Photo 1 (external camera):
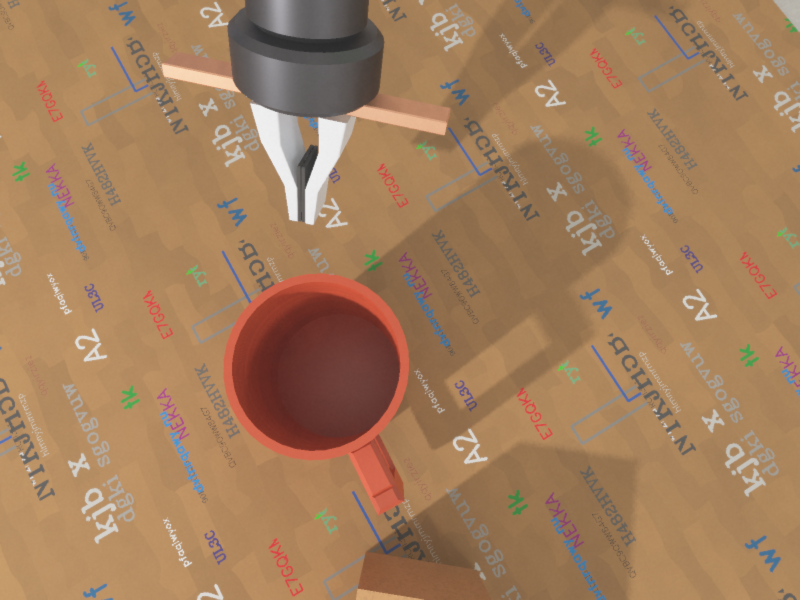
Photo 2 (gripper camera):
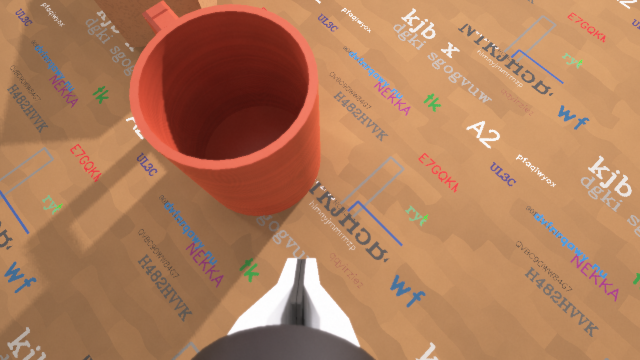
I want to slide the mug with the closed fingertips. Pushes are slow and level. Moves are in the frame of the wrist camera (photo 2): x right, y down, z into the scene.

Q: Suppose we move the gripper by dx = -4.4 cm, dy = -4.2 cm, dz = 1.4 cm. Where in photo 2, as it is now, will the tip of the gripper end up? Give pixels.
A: (210, 182)

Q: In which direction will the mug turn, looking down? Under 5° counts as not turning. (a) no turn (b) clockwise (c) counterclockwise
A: b

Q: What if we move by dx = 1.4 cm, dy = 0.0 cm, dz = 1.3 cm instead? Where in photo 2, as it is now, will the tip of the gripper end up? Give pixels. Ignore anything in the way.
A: (333, 271)
